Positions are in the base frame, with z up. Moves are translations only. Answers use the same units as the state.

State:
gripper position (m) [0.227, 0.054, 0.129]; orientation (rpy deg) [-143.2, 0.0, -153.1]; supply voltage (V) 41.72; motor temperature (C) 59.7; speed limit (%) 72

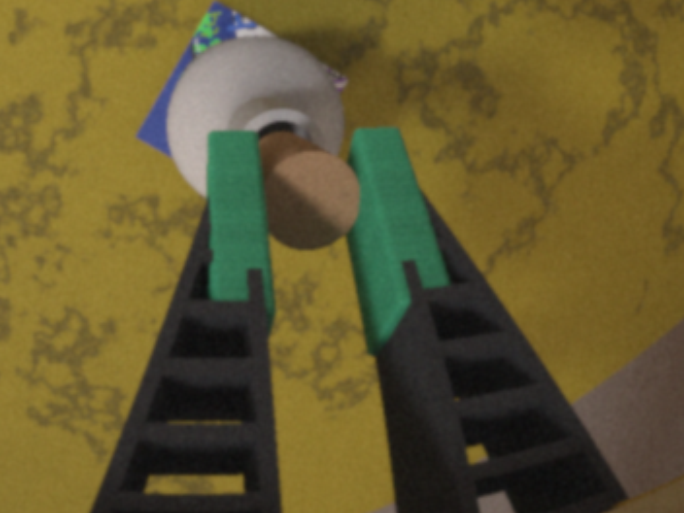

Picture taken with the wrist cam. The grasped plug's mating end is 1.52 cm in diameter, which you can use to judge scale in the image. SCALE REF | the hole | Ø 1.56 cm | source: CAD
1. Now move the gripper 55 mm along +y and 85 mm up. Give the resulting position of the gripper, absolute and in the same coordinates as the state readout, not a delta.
[0.227, 0.109, 0.214]
